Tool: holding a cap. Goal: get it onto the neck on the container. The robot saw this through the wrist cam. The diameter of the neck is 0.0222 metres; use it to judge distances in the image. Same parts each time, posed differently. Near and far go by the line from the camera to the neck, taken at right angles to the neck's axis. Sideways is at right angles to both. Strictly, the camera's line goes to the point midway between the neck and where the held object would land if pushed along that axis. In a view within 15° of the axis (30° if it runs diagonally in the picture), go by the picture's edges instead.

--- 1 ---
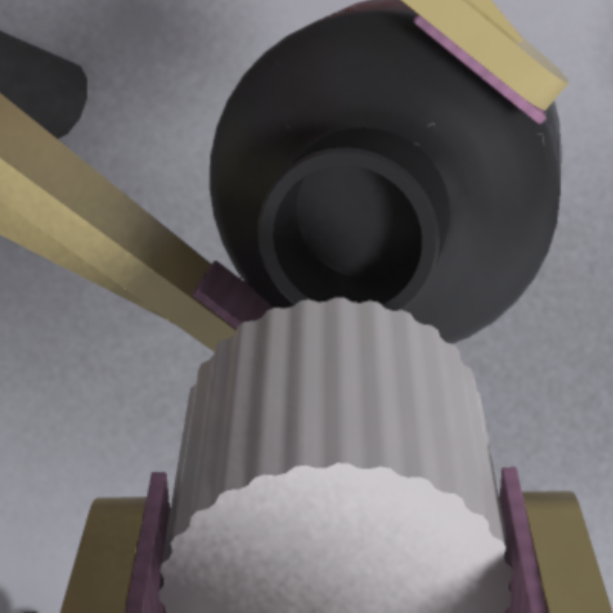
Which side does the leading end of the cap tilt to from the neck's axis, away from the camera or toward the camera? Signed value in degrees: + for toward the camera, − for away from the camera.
9
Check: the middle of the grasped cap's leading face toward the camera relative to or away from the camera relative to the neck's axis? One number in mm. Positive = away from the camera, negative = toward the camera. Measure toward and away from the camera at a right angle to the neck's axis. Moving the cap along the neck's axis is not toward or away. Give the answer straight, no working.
7.4
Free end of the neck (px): [346, 239]

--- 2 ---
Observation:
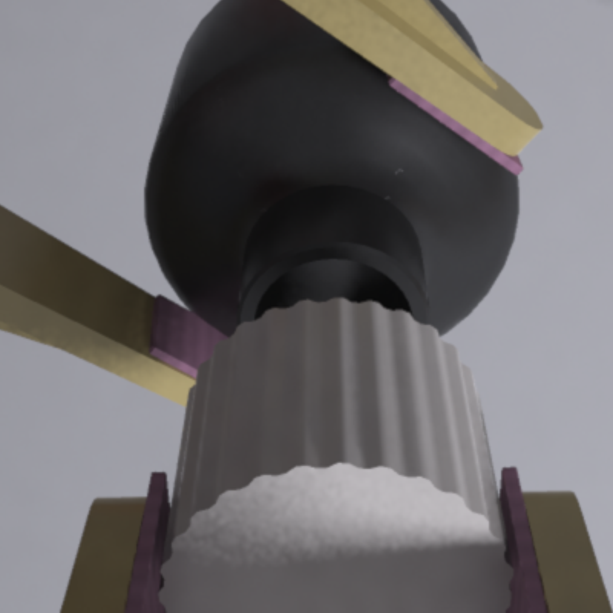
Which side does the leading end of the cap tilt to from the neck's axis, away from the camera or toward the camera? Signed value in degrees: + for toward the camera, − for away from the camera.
0
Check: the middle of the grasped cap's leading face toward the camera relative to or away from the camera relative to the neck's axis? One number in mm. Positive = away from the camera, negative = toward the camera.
-2.6
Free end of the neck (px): [333, 326]

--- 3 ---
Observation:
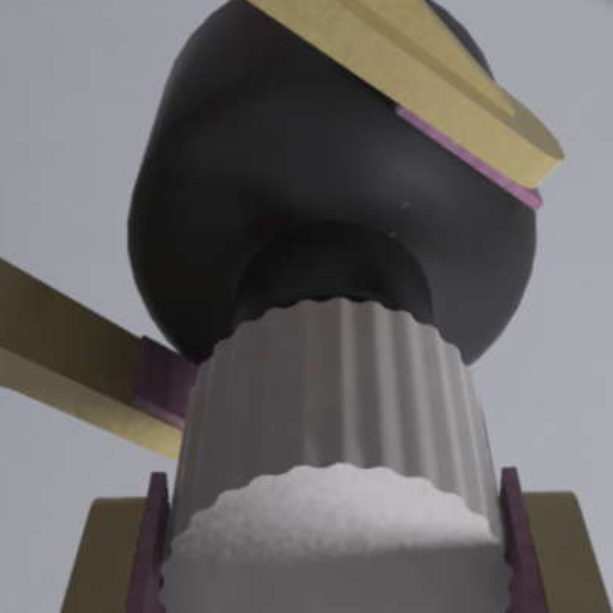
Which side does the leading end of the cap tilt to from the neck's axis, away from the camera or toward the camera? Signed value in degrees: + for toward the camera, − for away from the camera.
0
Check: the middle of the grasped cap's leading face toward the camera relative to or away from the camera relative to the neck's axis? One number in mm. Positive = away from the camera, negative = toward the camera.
0.0
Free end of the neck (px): [334, 379]

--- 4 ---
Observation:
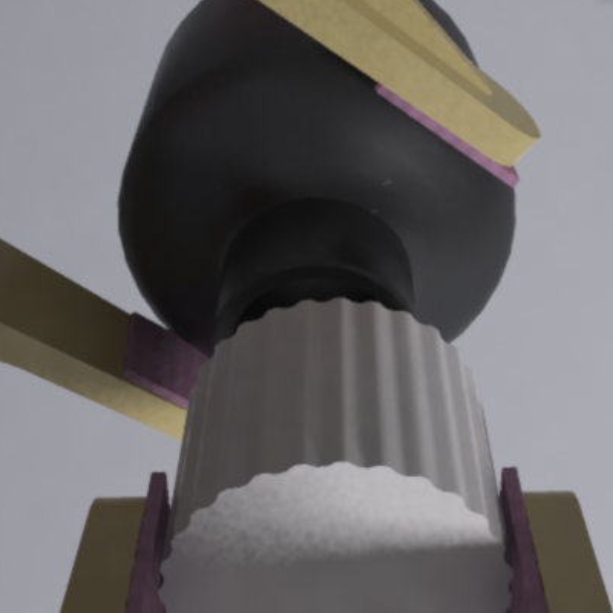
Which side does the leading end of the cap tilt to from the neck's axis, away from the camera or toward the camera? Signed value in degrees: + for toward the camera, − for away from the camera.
0
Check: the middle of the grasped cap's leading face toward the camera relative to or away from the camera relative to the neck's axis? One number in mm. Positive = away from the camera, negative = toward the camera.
0.3
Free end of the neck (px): [316, 350]

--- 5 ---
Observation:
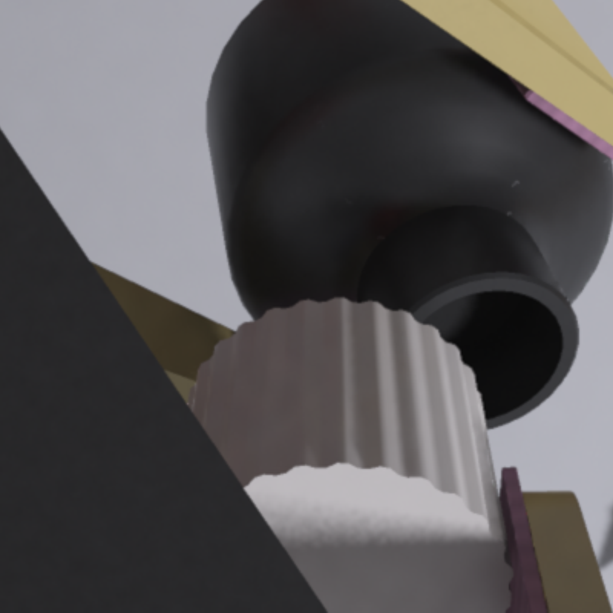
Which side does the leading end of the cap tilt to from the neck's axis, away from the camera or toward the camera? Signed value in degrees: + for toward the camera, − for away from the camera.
-6
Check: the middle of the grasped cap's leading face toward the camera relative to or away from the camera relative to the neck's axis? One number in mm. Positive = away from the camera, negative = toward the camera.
-6.4
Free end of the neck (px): [481, 359]

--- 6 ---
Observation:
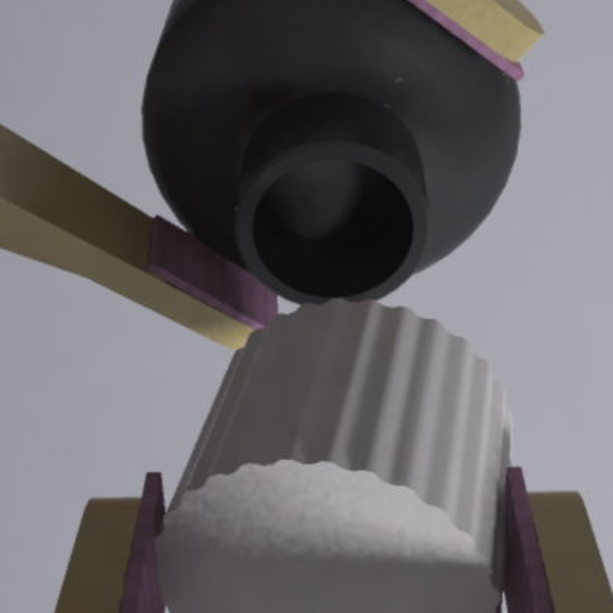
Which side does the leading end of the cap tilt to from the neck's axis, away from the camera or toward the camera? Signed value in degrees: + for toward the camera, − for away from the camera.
0
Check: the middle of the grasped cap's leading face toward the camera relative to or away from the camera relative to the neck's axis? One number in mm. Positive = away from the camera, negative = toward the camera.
7.9
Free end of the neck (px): [333, 231]

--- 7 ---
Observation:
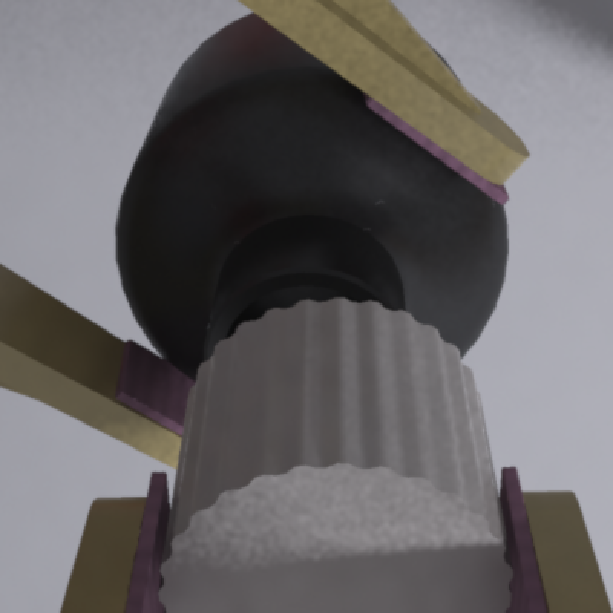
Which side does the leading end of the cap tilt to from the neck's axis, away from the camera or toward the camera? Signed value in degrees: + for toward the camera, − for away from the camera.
6
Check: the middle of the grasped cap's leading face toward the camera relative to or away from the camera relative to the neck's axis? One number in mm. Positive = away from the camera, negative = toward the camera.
-0.1
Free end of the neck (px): [307, 361]

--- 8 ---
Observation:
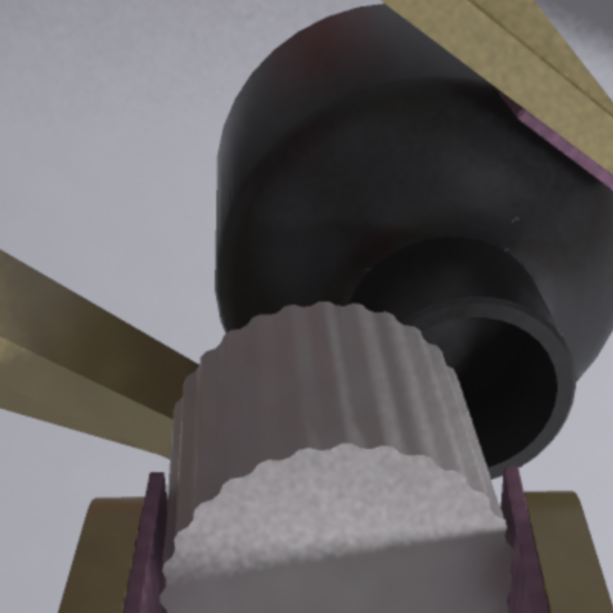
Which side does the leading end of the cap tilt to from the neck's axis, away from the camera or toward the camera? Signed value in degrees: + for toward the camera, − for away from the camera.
0
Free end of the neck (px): [467, 397]
